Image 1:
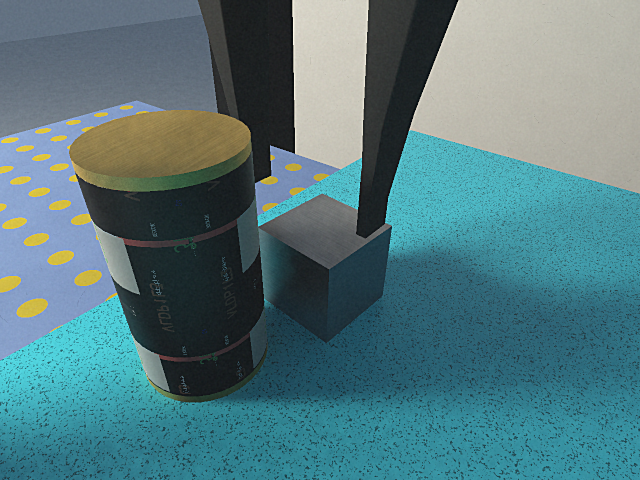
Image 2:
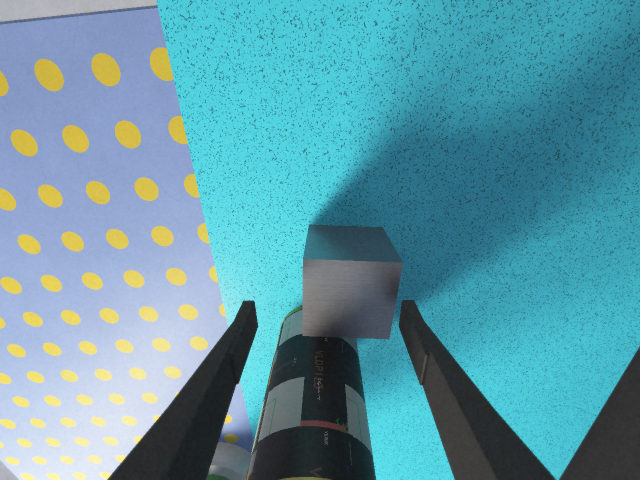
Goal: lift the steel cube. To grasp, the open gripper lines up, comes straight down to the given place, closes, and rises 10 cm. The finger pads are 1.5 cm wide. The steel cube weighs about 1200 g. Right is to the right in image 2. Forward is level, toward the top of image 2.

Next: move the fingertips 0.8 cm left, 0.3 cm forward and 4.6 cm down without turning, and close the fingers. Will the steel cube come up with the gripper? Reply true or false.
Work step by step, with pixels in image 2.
Open fingertips: [260, 266] and [371, 266]
Their height above the table: 1.9 cm
Way in: a finger hits the steel cube at [392, 283].
Answer: false
